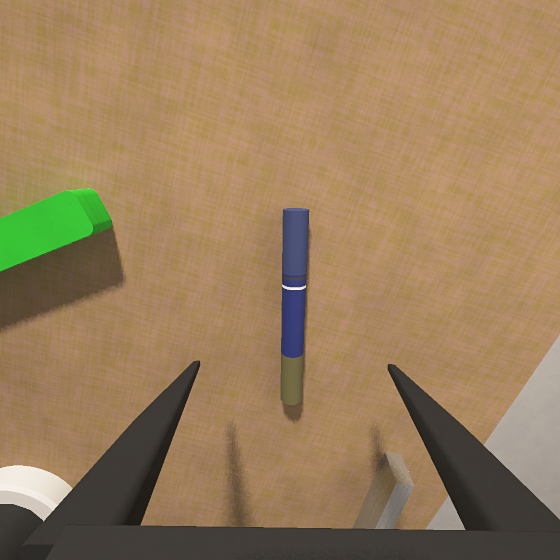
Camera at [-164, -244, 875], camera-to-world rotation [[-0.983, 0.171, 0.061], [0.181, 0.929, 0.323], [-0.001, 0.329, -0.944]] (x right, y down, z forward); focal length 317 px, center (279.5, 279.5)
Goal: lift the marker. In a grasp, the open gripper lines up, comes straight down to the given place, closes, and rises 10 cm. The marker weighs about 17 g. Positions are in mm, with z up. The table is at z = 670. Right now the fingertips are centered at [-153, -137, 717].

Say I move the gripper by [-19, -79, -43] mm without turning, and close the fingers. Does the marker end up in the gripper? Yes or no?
Yes

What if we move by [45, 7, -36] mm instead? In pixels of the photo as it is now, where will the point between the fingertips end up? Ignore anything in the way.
[230, 352]

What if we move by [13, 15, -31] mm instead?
[276, 359]

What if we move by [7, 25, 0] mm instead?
[290, 401]

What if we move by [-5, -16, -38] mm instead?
[294, 310]

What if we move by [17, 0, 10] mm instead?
[265, 380]

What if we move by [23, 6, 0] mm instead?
[258, 379]
